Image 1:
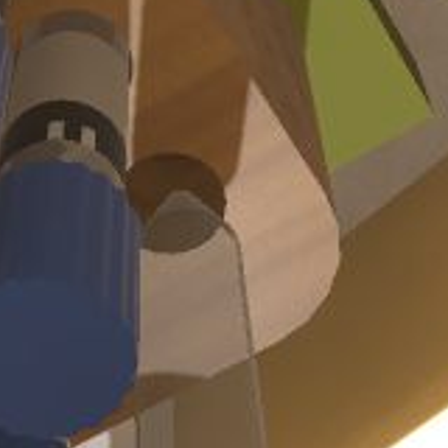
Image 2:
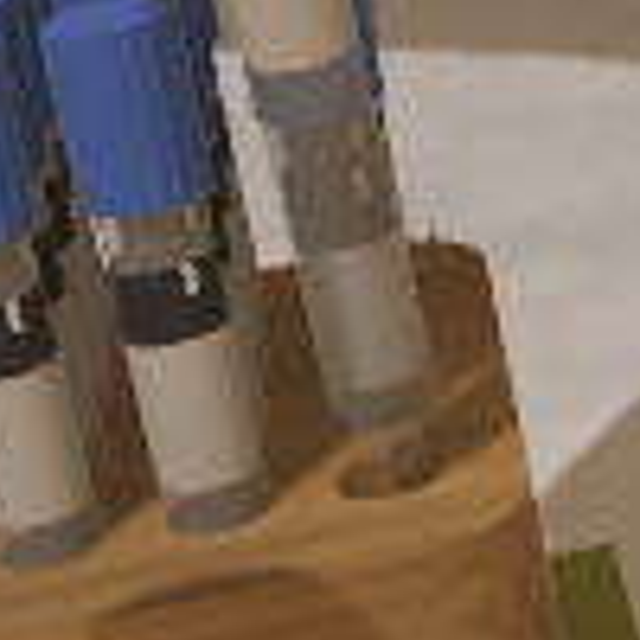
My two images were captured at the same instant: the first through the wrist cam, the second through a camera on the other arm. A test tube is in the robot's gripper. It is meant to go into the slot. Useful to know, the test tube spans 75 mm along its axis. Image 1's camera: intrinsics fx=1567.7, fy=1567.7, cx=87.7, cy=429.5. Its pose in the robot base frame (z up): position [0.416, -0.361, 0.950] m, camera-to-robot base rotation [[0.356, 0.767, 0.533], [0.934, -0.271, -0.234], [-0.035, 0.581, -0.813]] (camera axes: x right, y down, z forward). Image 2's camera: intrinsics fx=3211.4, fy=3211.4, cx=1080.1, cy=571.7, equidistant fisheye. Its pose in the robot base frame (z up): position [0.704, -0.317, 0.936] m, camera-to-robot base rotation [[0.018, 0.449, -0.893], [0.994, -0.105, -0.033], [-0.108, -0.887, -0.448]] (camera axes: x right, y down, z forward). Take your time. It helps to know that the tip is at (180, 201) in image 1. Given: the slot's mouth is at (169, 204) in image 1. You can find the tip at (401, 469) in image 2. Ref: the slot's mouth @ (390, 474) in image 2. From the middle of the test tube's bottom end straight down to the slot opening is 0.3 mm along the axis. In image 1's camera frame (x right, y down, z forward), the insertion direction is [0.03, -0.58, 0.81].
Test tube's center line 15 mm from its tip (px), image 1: (189, 310)
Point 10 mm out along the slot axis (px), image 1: (170, 264)
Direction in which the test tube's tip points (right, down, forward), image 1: [0.00, -0.65, 0.76]
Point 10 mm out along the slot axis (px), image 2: (365, 361)
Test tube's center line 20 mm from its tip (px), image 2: (348, 249)
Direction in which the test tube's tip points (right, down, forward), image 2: [0.11, 0.84, 0.53]
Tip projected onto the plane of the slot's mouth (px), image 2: (402, 472)
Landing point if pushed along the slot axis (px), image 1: (180, 199)
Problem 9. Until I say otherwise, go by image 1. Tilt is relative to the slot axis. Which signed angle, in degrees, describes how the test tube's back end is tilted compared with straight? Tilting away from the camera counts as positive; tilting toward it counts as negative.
+5°
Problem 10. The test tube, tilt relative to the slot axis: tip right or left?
Left
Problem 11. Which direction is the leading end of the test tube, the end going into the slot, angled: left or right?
left
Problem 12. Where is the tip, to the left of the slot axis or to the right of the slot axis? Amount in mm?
1 mm right
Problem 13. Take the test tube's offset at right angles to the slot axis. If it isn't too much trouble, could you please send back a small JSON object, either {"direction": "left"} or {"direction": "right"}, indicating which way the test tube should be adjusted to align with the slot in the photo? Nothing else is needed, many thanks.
{"direction": "left"}
